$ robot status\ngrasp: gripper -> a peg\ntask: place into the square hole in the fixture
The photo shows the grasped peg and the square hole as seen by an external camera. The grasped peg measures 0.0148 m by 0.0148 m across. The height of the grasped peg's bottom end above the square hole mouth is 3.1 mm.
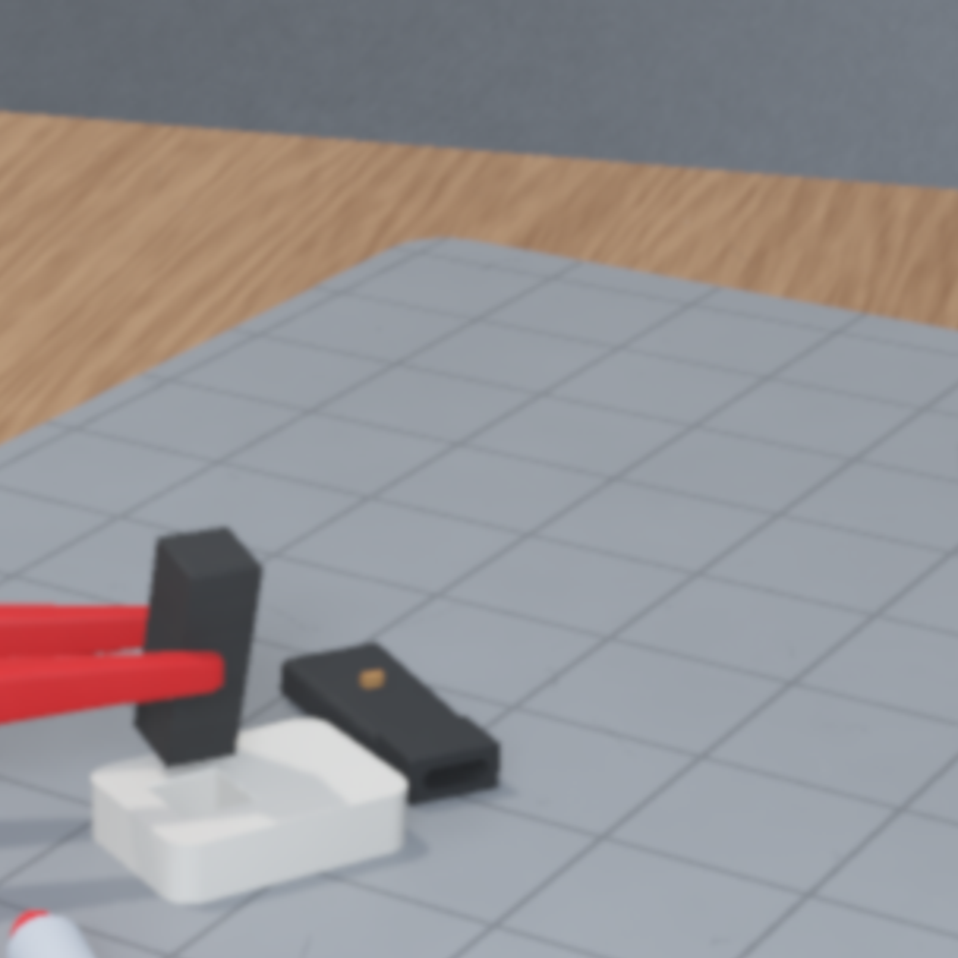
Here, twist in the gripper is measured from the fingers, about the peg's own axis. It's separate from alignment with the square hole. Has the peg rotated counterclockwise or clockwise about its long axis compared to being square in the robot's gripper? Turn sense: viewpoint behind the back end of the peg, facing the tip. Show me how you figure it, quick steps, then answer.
Across its tip, its midline runs from (151, 749) to (215, 737)
Square in the fingers, that would run from (149, 743) to (218, 743)
So it's rolled about 16° counterclockwise
Answer: counterclockwise
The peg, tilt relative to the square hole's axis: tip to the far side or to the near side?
far side
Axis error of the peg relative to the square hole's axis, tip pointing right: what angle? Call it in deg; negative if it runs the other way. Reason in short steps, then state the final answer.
Tip at (183, 743)
30 mm back along its center line: (202, 609)
If it were straight, that would be at (183, 596)
The difference has a component of 18.2 px right
At about 5.42 px/mm, that's 18.2 / 5.42 = 3.4 mm
Its back end leans asin(3.4 / 30) = 7° that way, so its tip points left
Answer: -7
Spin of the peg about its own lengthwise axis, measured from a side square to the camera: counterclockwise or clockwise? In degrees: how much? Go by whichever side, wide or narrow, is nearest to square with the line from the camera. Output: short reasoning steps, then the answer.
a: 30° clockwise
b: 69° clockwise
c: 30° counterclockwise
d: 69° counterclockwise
Across its tip, its midline runs from (151, 749) to (215, 737)
Square to the camera, that would run from (148, 738) to (218, 748)
So it's rolled about 30° counterclockwise
Answer: c
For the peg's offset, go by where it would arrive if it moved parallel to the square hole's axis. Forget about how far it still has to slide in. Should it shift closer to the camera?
Yes
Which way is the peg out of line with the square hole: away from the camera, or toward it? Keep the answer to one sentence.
It is out of line away from the camera.
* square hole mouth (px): (201, 792)
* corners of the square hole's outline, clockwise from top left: (146, 785), (216, 768), (256, 799), (185, 817)
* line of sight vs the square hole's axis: 64°
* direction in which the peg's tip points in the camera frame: [-0.10, 0.80, 0.60]
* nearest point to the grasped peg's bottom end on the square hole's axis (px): (201, 777)
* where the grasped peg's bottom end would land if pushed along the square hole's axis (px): (183, 758)
